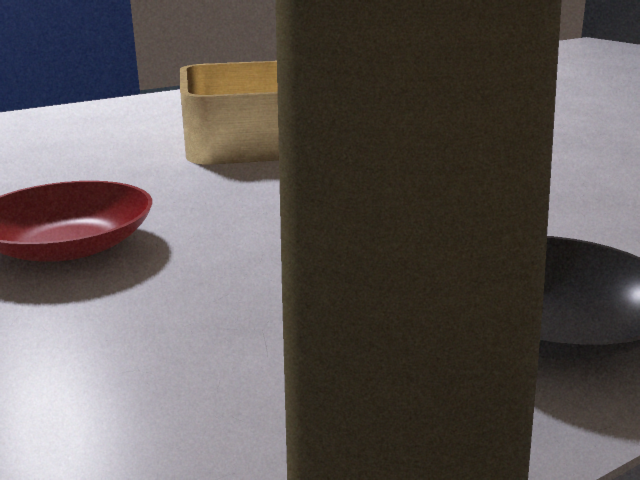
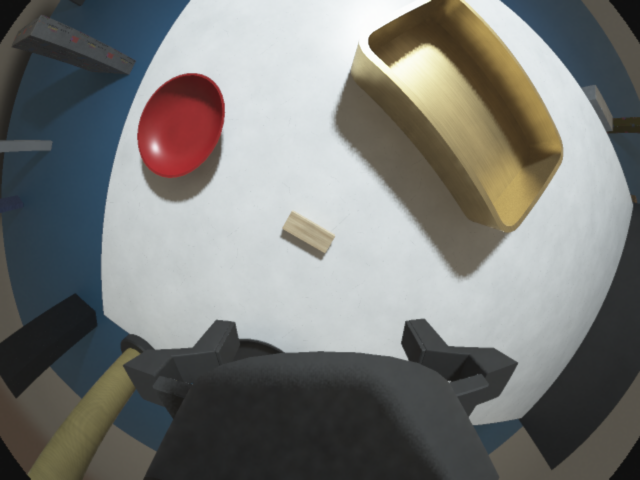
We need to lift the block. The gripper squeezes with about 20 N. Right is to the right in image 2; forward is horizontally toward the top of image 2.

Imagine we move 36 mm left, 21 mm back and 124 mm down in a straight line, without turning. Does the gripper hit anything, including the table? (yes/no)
no
